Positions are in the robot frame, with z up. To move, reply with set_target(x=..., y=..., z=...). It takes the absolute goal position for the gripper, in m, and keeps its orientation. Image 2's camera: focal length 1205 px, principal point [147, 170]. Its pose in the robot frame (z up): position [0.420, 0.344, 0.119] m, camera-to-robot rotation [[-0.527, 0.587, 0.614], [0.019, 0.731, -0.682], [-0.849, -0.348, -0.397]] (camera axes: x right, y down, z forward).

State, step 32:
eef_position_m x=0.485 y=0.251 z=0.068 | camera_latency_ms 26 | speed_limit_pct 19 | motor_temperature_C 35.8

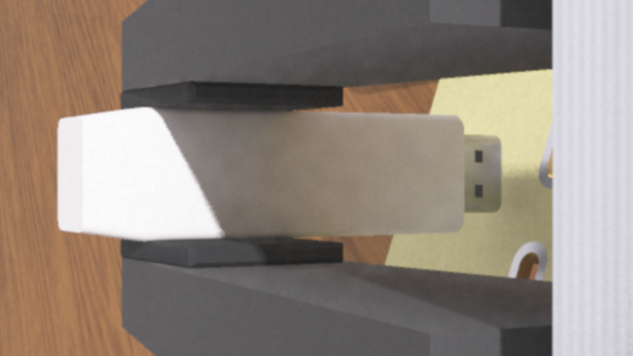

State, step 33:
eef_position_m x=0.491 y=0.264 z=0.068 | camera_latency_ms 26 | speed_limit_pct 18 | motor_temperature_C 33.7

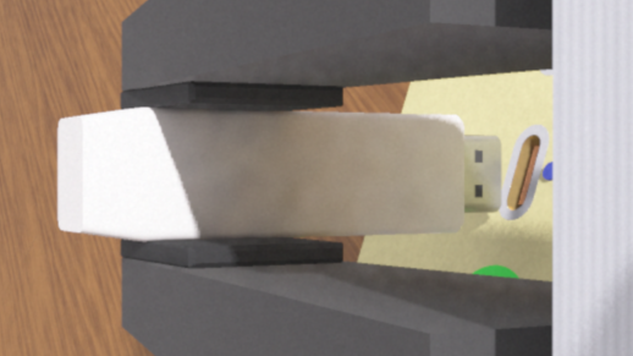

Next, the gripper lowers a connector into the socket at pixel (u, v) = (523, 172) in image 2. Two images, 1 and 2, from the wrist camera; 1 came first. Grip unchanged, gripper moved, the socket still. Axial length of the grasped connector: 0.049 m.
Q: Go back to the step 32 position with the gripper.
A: set_target(x=0.485, y=0.251, z=0.068)
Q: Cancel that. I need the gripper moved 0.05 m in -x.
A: set_target(x=0.441, y=0.264, z=0.068)
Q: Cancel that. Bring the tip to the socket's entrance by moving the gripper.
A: set_target(x=0.489, y=0.264, z=0.065)
